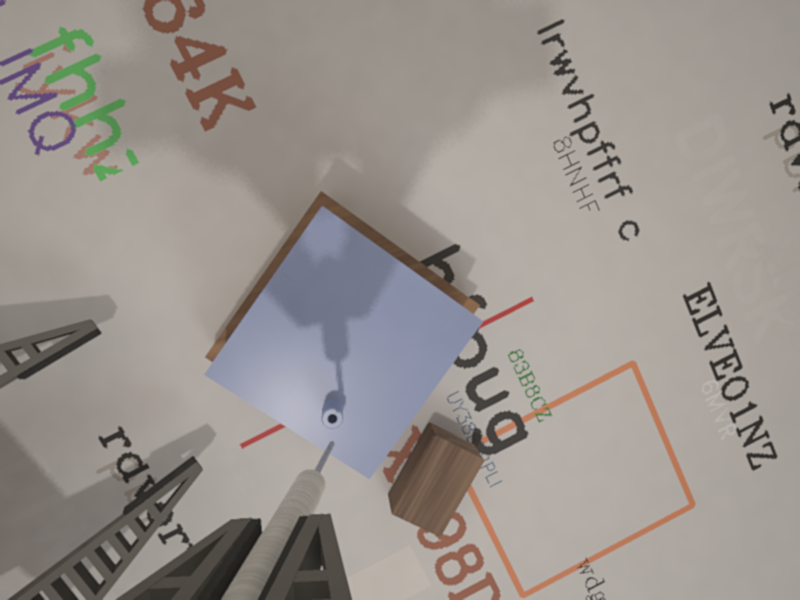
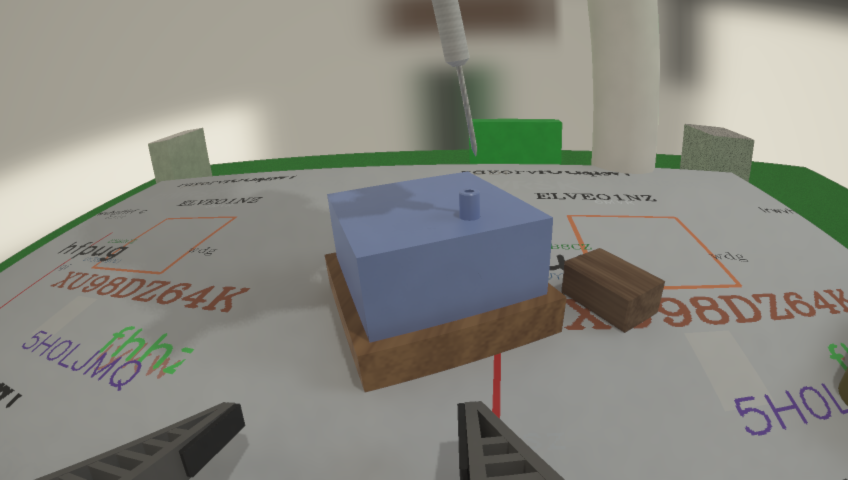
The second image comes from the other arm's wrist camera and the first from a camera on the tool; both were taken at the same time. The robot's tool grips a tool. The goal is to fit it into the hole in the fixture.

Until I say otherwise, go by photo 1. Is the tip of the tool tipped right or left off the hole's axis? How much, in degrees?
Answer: 10° right
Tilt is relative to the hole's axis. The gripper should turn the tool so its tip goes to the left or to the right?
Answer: So the tip goes to the left.
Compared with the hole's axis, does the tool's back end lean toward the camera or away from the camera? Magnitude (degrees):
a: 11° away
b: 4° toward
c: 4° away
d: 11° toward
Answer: b
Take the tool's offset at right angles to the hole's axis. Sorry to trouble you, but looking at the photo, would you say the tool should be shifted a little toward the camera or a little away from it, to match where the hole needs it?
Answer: toward
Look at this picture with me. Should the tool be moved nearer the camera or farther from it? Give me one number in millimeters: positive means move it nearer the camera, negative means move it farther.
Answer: +2.6 mm
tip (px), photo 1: (333, 441)
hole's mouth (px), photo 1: (332, 418)
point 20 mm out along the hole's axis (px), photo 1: (331, 442)
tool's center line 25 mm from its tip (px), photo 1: (316, 472)
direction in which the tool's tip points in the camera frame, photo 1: [0.06, -0.04, 1.00]
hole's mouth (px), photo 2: (469, 191)
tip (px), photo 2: (475, 156)
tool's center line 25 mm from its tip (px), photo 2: (462, 83)
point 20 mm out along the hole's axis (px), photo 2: (467, 134)
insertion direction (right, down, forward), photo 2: [0.06, 0.91, 0.41]
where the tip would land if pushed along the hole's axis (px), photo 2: (476, 191)
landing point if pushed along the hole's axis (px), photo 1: (333, 426)
